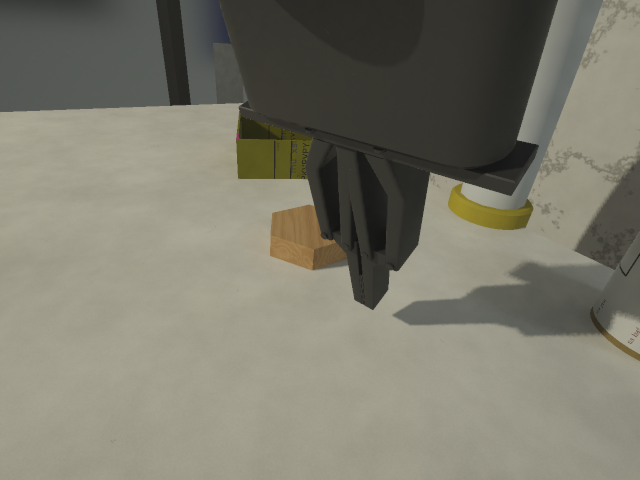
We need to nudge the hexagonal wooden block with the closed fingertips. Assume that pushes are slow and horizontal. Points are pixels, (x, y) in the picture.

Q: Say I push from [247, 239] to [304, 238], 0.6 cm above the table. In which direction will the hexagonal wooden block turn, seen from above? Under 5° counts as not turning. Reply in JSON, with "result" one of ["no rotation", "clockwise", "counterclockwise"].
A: {"result": "no rotation"}

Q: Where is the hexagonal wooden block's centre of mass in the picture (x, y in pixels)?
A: [310, 234]
